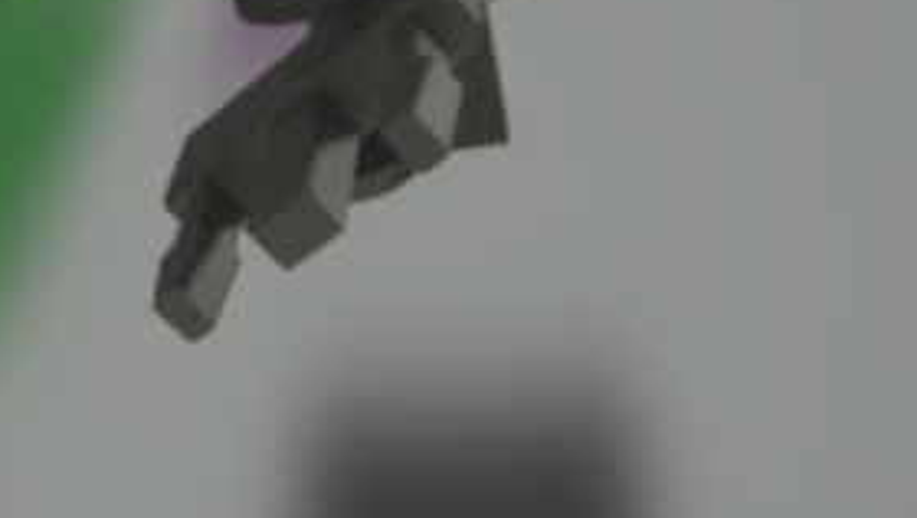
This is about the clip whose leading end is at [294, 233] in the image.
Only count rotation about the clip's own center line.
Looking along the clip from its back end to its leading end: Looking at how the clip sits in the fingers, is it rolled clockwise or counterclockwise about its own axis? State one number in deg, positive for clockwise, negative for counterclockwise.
30

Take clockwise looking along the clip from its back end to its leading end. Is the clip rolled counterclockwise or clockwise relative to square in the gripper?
Clockwise

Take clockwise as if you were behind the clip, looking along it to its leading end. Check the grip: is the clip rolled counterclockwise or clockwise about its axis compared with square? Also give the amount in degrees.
Clockwise, 30°

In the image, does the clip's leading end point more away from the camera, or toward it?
Toward
